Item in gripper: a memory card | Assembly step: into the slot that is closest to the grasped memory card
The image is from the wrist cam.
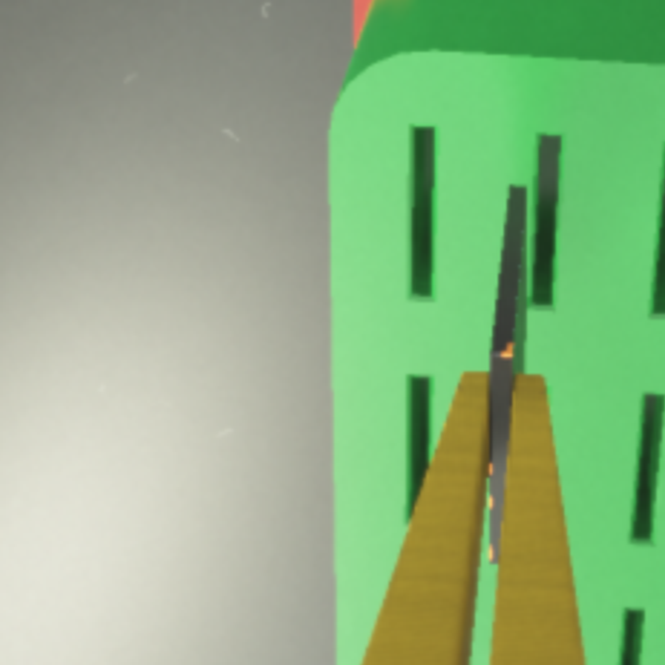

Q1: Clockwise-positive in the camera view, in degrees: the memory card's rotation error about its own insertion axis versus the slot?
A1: -2°
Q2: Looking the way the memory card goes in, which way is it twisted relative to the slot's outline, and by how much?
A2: Counterclockwise, 2°
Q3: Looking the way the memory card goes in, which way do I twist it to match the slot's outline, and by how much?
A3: Clockwise, 2°
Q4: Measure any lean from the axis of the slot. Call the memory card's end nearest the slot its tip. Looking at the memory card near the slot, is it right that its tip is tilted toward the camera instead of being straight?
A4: No
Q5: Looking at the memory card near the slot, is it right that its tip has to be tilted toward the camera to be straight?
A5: Yes
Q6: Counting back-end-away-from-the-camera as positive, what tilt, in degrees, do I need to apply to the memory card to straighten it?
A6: 4 degrees
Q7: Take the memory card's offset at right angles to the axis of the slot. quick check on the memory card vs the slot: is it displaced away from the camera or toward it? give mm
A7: away from the camera, 2 mm
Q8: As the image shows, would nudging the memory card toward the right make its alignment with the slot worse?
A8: No
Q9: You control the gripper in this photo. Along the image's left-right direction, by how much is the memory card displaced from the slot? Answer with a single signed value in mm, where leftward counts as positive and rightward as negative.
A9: +3 mm
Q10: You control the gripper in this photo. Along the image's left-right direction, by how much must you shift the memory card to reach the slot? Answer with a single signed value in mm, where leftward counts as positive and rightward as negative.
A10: -3 mm
